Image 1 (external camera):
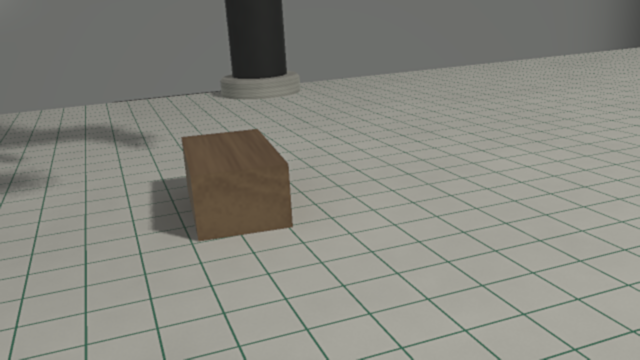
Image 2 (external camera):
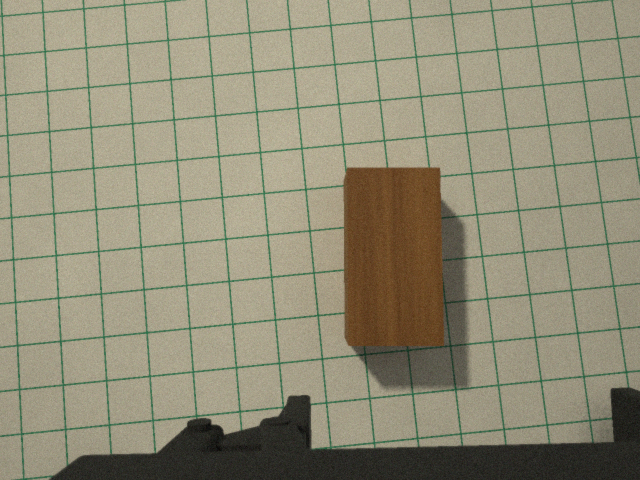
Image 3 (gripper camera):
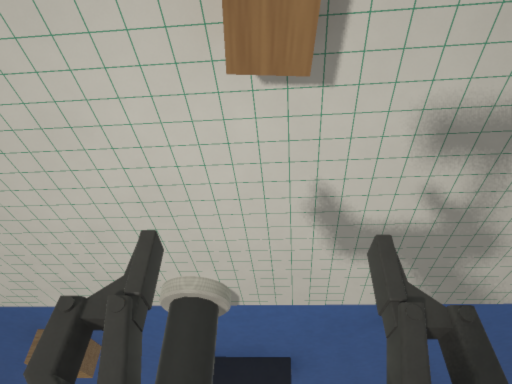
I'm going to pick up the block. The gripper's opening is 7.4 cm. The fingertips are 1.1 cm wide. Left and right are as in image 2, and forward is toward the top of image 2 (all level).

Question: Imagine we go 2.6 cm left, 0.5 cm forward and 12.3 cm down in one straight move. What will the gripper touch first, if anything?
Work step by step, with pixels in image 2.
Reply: Path of the gripper's tip: [461, 419] to [335, 336]
Height above the table: 12.8 cm to 0.5 cm
After 10.1 cm, a finger hits the block at [442, 329].
Answer: The block
